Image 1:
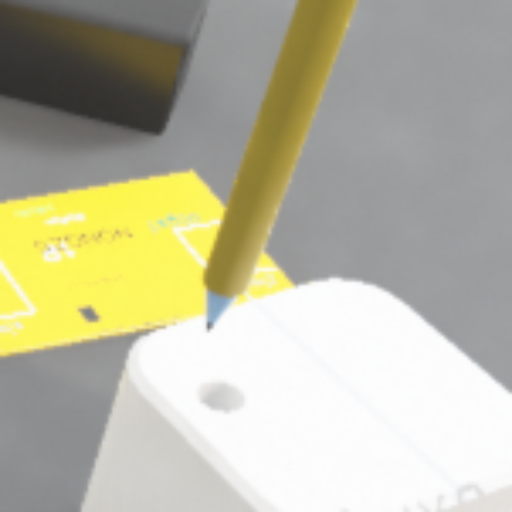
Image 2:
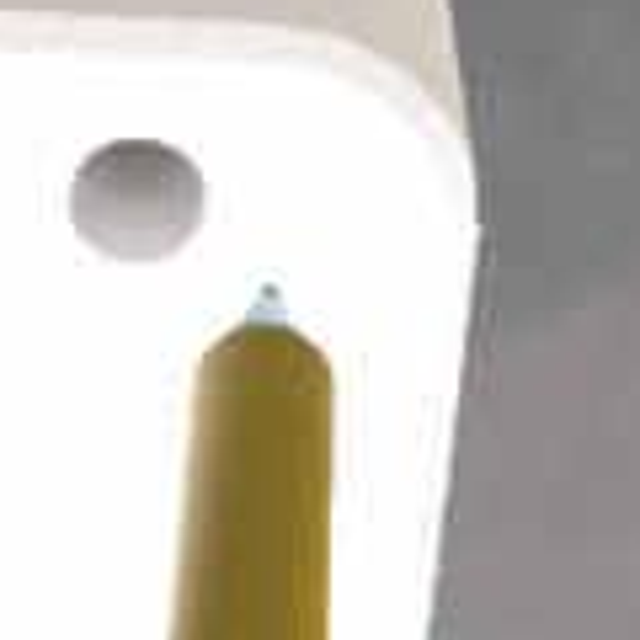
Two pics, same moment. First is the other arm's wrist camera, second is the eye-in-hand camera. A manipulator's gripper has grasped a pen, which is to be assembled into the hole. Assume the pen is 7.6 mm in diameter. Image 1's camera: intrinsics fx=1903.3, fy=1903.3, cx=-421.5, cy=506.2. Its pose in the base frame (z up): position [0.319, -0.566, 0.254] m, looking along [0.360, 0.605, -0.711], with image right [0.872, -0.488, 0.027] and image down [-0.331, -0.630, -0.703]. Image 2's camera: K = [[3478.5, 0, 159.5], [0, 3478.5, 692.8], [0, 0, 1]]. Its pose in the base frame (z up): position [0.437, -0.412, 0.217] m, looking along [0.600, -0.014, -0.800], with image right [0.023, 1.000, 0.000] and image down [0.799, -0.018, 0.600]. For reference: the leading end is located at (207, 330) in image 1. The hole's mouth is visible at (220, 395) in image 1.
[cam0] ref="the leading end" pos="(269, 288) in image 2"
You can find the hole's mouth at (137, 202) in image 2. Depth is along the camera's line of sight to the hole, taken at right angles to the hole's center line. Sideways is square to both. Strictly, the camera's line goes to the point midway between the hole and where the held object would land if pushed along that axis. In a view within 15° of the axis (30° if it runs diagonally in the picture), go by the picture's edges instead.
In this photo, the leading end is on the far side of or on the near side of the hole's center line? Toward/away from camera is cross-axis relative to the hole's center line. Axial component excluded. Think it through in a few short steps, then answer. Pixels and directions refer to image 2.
Image 2: leading end at (269, 288), hole at (137, 202)
Image 1: leading end at (207, 330), hole at (220, 395)
Let g be the gap along the axis, d the offset away from image 2's camera, and s the offset to the right in image 2
s ≈ 7.2 mm
In image 2 it looks 4.5 mm out along the axis: 0.48 g + 0.88 d - 0.03 s = 4.5
In image 1 it looks 9.5 mm out along the axis: 0.78 g + 0.51 d + 0.36 s = 9.5
Solving: g = 8.3 mm, d = 0.8 mm
Final answer: far side
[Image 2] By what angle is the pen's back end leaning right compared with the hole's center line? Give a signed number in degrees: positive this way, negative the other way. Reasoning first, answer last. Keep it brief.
Leading end at (269, 288)
30 mm back along its center line: (251, 587)
If it were straight, that would be at (286, 612)
The difference has a component of 34.7 px left
At about 21.34 px/mm, that's 34.7 / 21.34 = 1.6 mm
Its back end leans asin(1.6 / 30) = 3° that way, so its leading end points right
Final answer: -3
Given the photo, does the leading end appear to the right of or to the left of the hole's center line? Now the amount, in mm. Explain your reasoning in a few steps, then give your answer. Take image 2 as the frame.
Leading end at (269, 288), hole at (137, 202)
Gap along the axis ≈ 8.4 mm
Pushed straight in, it lands at (266, 213)
Its miss has a component of 128.4 px right
Scale that way ≈ 17.94 px/mm
Offset = 128.4 / 17.94 = 7.2 mm
Final answer: 7.2 mm right
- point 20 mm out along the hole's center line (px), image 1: (254, 301)
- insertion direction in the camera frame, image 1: [-0.03, 0.70, 0.71]
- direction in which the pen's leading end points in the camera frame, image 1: [-0.01, 0.65, 0.76]
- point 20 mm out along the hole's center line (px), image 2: (135, 393)
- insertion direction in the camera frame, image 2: [0.00, -0.60, 0.80]
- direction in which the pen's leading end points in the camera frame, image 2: [0.06, -0.56, 0.83]
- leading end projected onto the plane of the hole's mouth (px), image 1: (194, 368)
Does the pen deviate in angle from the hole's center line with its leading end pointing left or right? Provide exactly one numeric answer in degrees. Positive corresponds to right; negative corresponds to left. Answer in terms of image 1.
-1
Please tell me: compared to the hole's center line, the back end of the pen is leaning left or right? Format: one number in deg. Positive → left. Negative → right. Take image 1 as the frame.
-1
